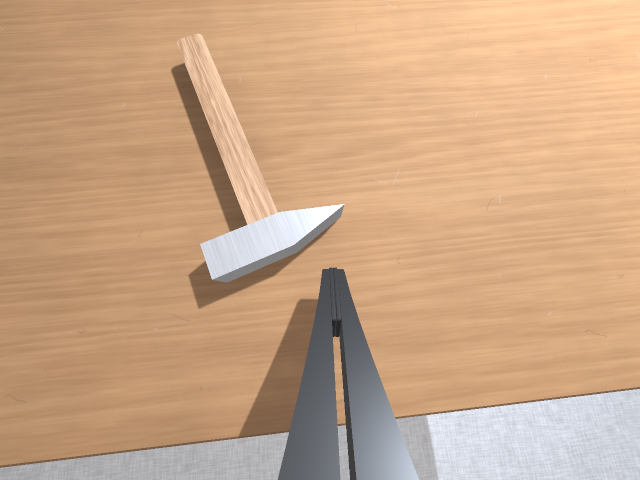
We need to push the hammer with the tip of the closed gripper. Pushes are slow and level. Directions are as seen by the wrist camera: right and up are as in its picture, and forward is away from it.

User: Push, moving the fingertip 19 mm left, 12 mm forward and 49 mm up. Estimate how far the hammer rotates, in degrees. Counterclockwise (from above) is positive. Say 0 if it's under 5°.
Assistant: 29

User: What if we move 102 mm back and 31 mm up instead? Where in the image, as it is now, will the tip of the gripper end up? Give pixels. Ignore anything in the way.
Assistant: (361, 195)

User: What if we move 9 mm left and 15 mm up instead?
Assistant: (318, 252)
